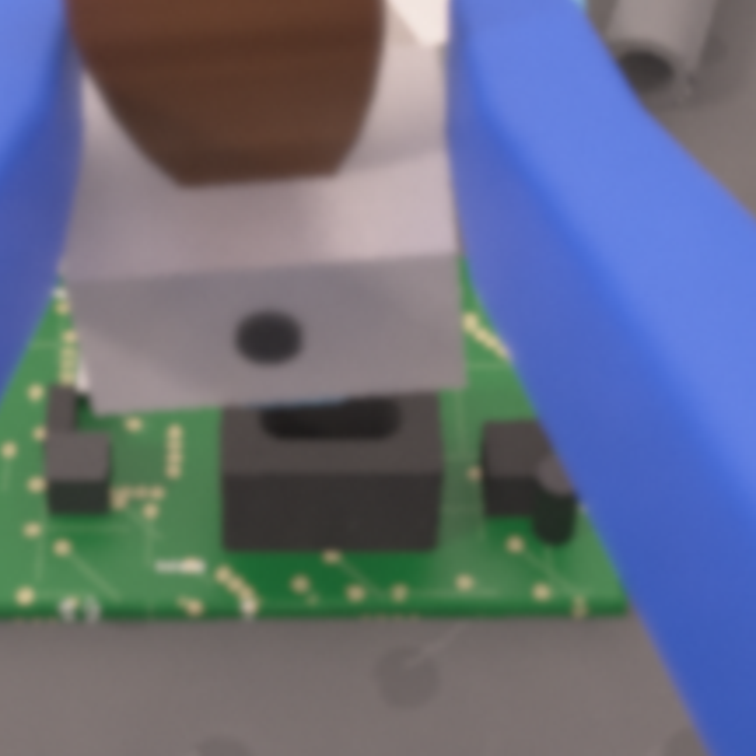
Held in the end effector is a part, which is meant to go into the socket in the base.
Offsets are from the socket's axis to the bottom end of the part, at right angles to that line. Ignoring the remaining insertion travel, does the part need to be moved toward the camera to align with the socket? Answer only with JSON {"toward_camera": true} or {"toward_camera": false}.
{"toward_camera": false}

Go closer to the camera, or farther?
Farther.

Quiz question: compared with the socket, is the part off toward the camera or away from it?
Toward it

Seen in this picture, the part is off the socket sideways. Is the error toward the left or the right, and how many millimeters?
Toward the left, 3 mm

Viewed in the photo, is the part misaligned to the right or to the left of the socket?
Left

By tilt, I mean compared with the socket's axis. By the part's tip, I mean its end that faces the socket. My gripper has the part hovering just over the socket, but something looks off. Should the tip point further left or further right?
Further left.

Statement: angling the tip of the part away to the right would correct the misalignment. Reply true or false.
false
